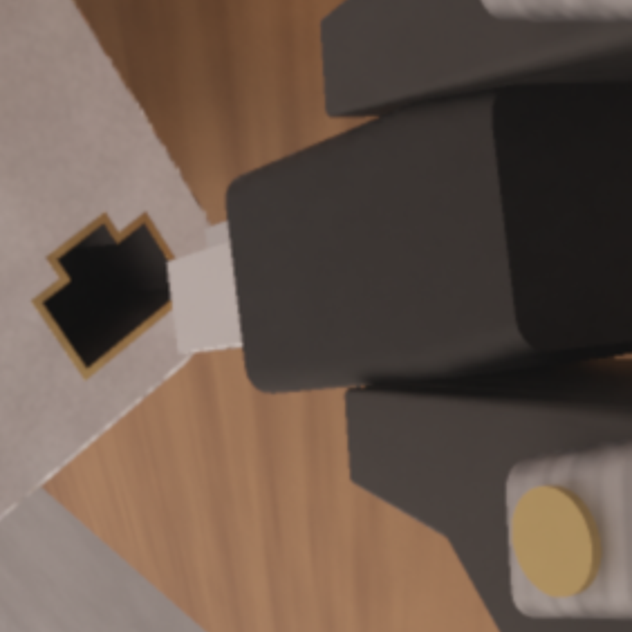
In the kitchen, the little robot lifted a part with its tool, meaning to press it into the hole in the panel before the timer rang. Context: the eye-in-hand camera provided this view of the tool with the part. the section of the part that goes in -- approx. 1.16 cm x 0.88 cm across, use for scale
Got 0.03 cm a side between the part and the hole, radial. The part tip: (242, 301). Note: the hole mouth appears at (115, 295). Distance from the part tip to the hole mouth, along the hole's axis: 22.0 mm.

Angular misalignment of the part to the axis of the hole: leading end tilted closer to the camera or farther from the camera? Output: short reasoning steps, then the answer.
Leading end at (242, 301)
30 mm back along its center line: (496, 242)
If it were straight, that would be at (527, 295)
The difference has a component of 27.4 px closer to the camera
At about 14.23 px/mm, that's 27.4 / 14.23 = 1.9 mm
Its back end leans asin(1.9 / 30) = 4° that way, so its leading end points farther from the camera
Answer: farther

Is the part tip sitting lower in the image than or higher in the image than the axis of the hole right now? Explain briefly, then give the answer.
Leading end at (242, 301), hole at (115, 295)
Gap along the axis ≈ 22.0 mm
Pushed straight in, it lands at (114, 304)
Its miss has a component of 9.0 px down in the image
Scale that way ≈ 11.41 px/mm
Offset = 9.0 / 11.41 = 0.8 mm
Answer: lower

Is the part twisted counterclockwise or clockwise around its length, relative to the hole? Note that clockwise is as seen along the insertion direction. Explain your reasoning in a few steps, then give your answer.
Across its leading end, its midline runs from (235, 242) to (249, 360)
Matched to the hole, that would run from (209, 252) to (276, 349)
So it's rolled about 31° clockwise
Answer: clockwise

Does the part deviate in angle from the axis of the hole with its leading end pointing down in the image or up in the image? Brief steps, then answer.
Leading end at (242, 301)
30 mm back along its center line: (496, 242)
If it were straight, that would be at (527, 295)
The difference has a component of 53.5 px up in the image
At about 18.61 px/mm, that's 53.5 / 18.61 = 2.9 mm
Its back end leans asin(2.9 / 30) = 6° that way, so its leading end points down in the image
Answer: down

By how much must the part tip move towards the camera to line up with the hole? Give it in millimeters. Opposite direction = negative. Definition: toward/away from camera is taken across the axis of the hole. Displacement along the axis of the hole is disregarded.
-0.2

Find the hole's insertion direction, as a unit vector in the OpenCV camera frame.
[-0.47, -0.04, 0.88]
